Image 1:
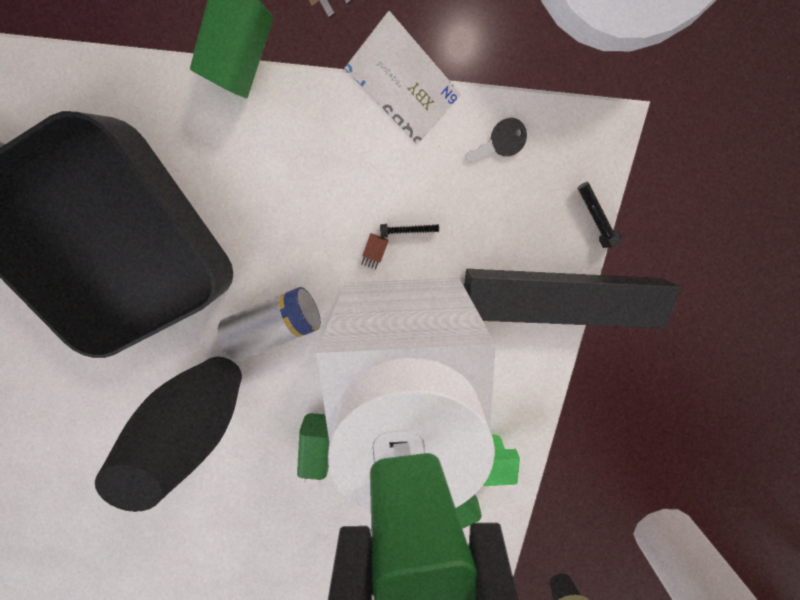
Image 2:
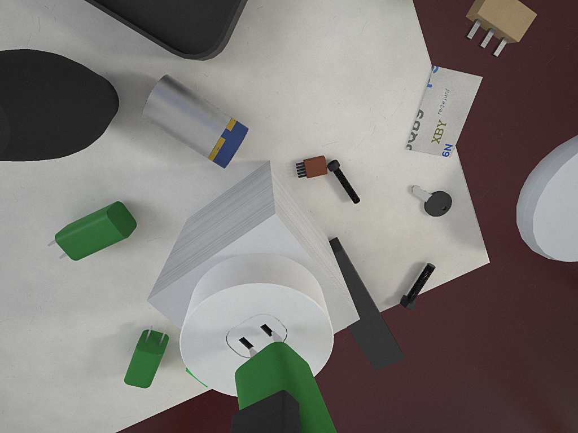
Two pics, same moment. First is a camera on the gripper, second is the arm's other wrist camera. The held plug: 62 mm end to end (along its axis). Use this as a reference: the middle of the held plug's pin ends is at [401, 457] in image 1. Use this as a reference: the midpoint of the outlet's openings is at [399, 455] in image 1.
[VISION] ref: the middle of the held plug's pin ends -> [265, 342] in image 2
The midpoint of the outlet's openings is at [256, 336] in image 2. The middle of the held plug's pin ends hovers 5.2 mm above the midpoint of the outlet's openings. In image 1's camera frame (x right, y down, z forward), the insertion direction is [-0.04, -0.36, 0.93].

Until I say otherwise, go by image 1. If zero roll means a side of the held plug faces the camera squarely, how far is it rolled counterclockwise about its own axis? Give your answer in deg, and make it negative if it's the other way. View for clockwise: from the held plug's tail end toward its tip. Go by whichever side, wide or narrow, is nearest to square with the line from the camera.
-6
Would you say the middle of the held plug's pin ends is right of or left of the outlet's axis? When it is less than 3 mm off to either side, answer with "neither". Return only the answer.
neither
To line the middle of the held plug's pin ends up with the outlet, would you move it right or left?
left
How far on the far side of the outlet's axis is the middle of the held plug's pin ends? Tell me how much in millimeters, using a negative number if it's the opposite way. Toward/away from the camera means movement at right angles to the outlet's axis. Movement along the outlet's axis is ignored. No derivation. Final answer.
-3.9
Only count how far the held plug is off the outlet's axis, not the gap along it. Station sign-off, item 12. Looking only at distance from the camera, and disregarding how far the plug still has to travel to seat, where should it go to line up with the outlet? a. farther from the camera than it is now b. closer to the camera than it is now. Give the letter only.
a
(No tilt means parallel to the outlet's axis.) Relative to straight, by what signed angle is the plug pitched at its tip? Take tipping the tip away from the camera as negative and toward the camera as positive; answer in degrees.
-10°
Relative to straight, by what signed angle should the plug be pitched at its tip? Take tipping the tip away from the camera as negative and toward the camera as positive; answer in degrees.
+10°
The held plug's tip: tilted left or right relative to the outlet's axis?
left
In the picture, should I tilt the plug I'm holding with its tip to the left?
No
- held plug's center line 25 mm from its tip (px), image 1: [409, 501]
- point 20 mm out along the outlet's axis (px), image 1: [399, 495]
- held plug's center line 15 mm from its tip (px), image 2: [272, 369]
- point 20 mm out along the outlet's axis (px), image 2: [256, 372]
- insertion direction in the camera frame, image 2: [-0.08, -0.42, 0.91]
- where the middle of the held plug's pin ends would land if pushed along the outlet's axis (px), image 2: [265, 334]
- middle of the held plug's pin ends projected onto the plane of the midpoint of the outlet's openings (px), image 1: [401, 448]
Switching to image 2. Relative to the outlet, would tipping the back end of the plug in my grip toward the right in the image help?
No
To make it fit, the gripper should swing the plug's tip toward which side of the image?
Right
